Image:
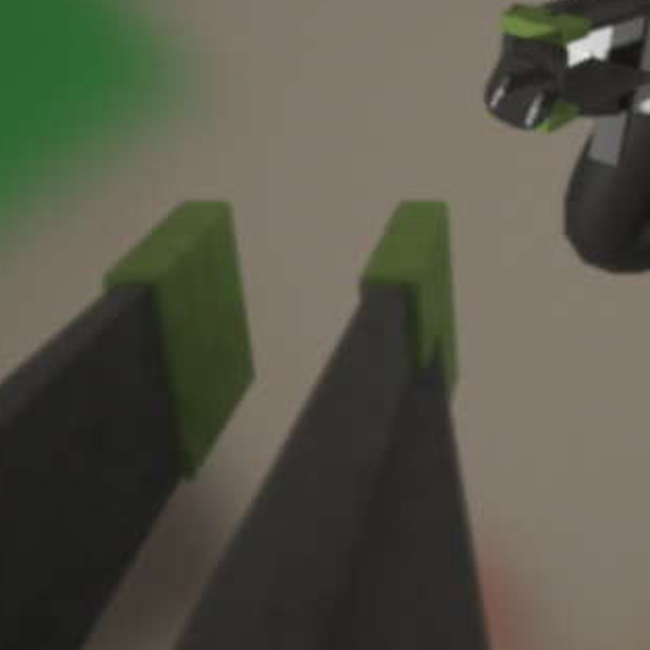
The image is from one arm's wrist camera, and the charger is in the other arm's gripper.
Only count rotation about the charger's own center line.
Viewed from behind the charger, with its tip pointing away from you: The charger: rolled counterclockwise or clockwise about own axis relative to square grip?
Counterclockwise
